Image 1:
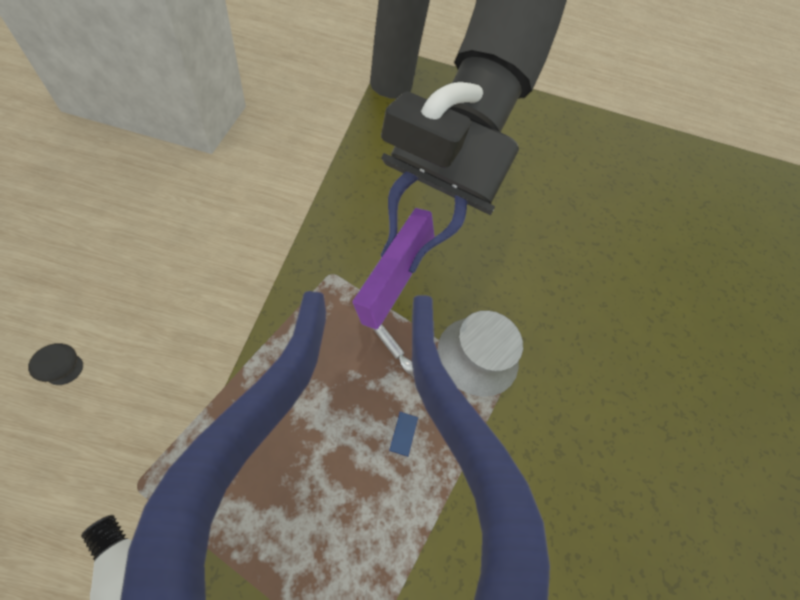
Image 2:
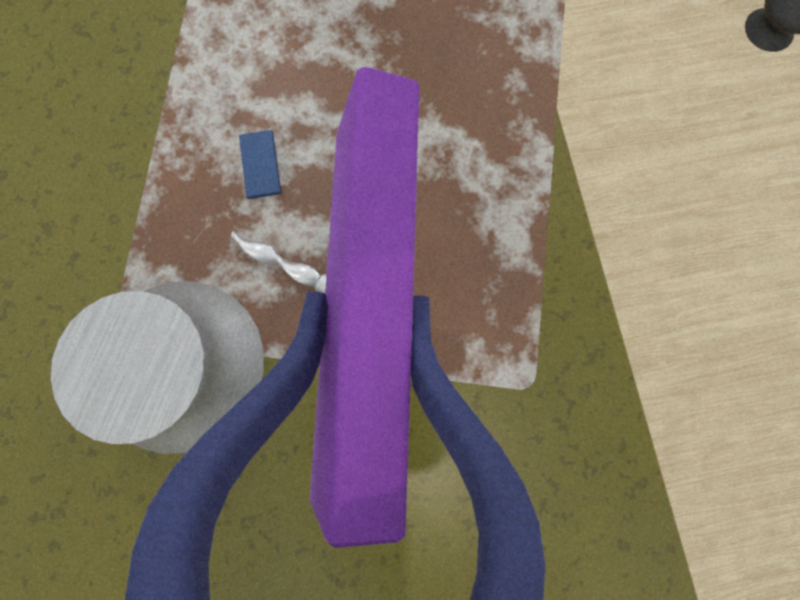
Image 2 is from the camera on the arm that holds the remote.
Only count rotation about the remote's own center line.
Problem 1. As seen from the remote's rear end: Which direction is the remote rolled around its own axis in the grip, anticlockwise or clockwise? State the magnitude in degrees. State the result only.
clockwise, 18 degrees

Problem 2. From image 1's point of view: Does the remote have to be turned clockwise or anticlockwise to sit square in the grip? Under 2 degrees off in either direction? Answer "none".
clockwise

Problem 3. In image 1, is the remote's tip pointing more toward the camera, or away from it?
toward

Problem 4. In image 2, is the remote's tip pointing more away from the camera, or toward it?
away

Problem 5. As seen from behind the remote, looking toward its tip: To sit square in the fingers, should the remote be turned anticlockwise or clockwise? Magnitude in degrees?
anticlockwise, 18 degrees

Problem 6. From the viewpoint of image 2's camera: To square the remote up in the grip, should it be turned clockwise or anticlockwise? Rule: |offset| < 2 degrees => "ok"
anticlockwise
